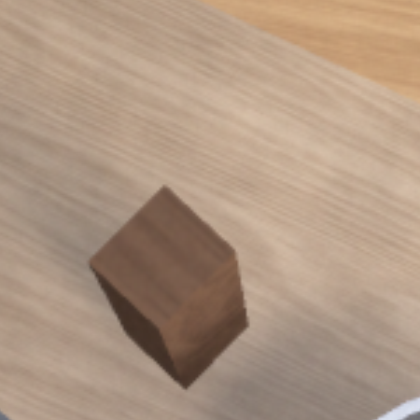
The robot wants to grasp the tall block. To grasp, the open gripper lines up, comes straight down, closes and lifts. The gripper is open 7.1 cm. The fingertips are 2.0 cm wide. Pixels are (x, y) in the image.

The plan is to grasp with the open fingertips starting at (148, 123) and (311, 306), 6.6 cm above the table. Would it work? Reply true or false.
false
